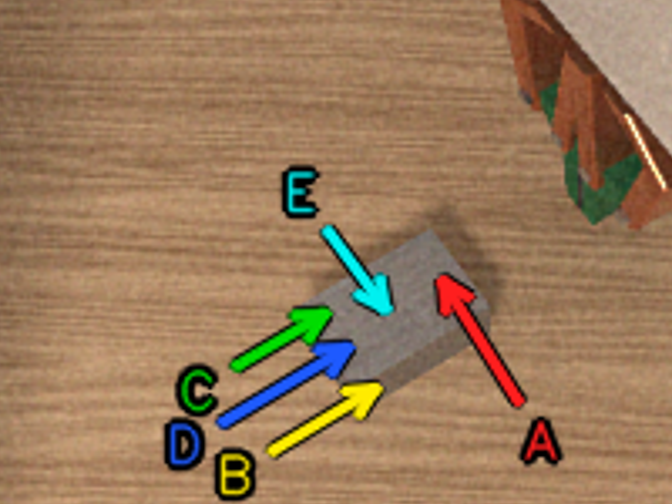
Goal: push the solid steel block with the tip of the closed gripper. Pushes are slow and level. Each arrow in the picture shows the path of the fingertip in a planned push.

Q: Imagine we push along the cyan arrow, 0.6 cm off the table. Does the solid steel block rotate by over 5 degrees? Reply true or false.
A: false
